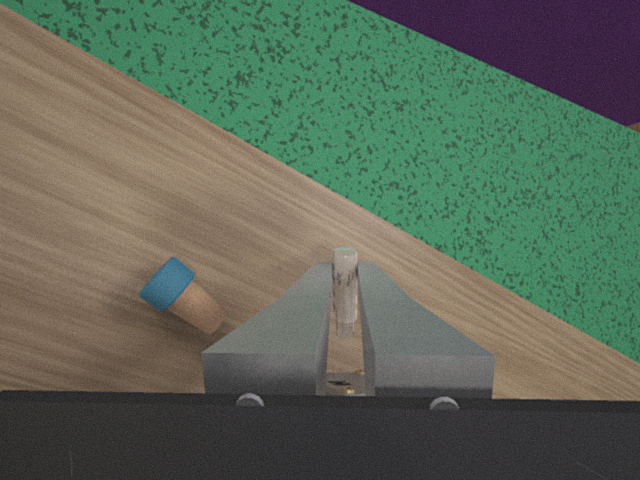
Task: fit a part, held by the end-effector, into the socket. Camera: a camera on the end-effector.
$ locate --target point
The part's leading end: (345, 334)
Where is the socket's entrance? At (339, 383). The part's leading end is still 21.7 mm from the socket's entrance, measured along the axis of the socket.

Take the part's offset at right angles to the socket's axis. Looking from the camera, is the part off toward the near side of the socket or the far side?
Far side
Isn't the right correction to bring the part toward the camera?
Yes
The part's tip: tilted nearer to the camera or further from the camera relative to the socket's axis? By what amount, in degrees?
21° further
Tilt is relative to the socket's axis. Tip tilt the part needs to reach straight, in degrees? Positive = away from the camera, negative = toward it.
-21°
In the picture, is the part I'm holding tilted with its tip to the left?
No
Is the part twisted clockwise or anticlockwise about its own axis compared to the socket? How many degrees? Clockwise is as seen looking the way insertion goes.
Hard to tell from this view: probably between 41° clockwise and 13° clockwise. A closer look or another angle would help.
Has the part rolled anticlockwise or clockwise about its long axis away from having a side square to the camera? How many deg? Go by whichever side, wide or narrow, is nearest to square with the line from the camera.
Unclear from this view: somewhere between 23° clockwise and 5° anticlockwise. I'd look again from closer, or from another side.
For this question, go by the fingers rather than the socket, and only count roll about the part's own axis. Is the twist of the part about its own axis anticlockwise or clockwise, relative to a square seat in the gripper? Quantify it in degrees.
Unclear from this view: probably between 16° clockwise and 12° anticlockwise. A closer look or another angle would help.
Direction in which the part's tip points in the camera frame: [0.02, 0.97, 0.23]
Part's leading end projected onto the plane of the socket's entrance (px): (342, 381)
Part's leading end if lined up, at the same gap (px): (342, 334)
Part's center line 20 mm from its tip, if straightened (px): (347, 291)
